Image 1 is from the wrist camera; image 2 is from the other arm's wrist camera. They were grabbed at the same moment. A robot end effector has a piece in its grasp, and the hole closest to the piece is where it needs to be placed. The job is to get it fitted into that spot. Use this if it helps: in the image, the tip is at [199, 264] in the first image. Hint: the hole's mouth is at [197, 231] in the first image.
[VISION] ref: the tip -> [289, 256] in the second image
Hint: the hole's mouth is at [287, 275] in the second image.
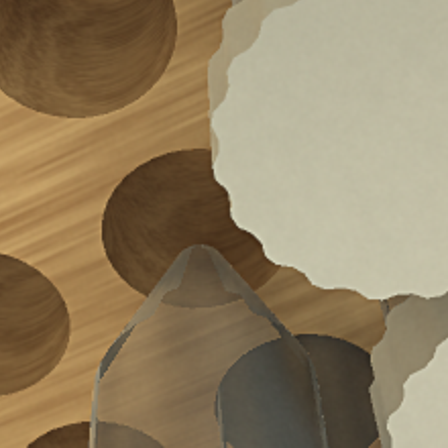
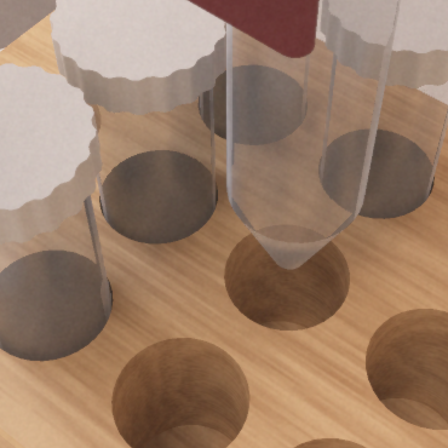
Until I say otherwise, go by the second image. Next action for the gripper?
It's lined up and straight, so slide it straight in.
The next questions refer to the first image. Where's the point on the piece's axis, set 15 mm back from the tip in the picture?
[203, 346]
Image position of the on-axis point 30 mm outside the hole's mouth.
[204, 395]
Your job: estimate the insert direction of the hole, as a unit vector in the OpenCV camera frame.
[-0.02, -0.38, 0.92]
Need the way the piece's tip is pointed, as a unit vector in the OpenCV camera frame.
[-0.02, -0.39, 0.92]
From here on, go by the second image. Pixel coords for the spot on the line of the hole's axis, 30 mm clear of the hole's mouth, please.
[294, 185]
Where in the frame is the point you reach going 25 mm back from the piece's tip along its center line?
[296, 178]
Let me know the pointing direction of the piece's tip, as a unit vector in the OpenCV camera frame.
[-0.02, 0.61, 0.80]
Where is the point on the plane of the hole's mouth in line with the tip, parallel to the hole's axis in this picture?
[287, 274]
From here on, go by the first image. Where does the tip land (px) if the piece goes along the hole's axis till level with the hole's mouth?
[198, 232]
